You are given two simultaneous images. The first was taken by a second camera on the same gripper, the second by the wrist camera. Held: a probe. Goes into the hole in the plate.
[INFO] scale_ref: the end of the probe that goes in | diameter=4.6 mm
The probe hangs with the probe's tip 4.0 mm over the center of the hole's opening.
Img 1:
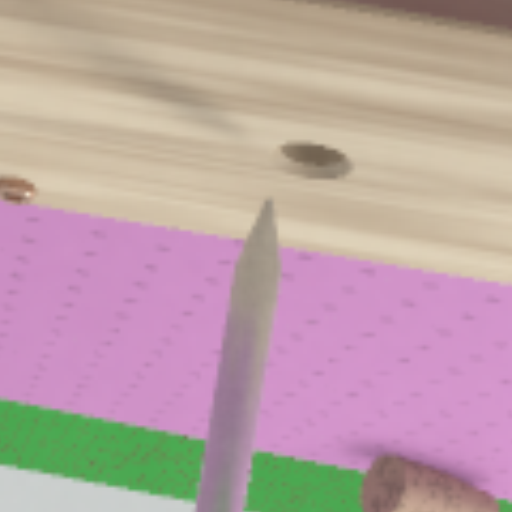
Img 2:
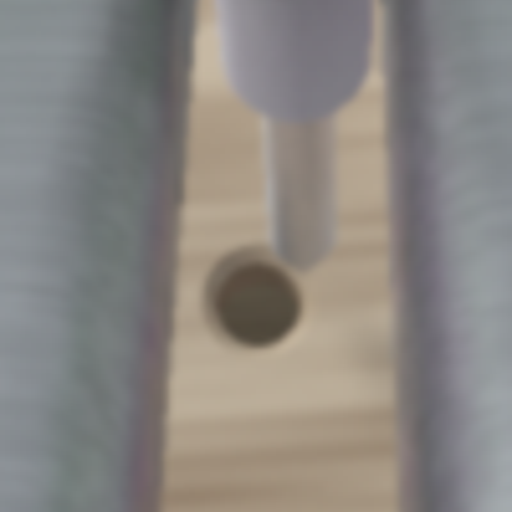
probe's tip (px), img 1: [269, 198]
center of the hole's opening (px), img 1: [310, 161]
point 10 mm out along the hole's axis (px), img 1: [294, 263]
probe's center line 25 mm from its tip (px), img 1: [228, 455]
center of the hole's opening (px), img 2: [258, 300]
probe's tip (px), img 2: [303, 269]
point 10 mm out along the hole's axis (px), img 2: [255, 250]
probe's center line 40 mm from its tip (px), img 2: [295, 31]
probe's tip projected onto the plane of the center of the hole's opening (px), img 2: [303, 288]
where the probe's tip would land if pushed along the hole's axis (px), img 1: [276, 158]
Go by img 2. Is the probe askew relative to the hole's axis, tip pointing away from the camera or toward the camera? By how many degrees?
0.0°
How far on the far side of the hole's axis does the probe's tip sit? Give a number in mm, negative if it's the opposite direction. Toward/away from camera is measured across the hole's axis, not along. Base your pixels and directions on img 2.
+1
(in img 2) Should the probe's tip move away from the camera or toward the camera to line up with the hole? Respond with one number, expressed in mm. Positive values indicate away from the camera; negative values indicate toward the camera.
-1
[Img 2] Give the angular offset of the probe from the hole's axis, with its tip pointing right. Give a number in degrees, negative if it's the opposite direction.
0.0
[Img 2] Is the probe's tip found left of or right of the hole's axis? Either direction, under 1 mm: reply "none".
right
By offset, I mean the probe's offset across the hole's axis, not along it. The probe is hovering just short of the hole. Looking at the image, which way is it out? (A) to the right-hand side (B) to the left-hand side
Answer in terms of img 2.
A
